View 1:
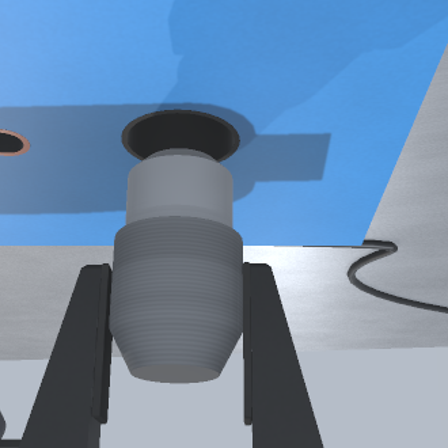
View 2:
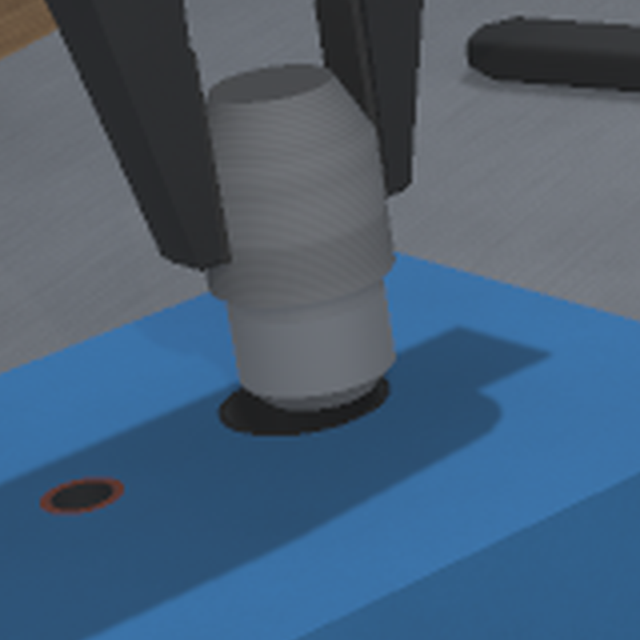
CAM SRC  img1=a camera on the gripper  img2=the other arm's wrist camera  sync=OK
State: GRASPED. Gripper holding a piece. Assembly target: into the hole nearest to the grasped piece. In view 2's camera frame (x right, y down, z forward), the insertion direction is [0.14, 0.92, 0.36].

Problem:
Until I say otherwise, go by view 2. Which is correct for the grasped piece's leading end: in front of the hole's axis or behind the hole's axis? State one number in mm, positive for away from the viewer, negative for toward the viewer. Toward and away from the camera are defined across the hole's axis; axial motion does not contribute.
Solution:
-3.5
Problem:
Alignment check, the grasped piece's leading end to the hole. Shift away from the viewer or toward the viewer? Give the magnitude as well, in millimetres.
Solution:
away, 3.5 mm
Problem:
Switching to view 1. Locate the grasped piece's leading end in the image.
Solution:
(180, 166)
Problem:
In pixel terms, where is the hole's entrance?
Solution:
(180, 141)
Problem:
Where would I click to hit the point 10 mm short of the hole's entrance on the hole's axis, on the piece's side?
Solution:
(179, 195)
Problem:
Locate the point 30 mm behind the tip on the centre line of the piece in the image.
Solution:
(176, 337)
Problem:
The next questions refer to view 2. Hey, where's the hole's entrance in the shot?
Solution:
(304, 400)
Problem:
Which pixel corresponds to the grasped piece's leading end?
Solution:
(321, 388)
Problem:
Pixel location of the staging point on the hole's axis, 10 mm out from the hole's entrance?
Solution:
(290, 319)
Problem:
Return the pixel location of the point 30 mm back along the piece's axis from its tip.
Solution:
(279, 134)
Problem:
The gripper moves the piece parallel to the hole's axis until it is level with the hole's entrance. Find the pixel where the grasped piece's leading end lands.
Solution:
(324, 408)
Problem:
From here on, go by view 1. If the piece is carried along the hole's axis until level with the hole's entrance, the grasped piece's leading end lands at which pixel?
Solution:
(181, 152)
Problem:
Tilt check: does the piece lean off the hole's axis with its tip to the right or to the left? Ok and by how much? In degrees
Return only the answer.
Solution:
0°
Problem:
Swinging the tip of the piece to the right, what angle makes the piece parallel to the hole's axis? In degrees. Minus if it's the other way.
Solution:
0
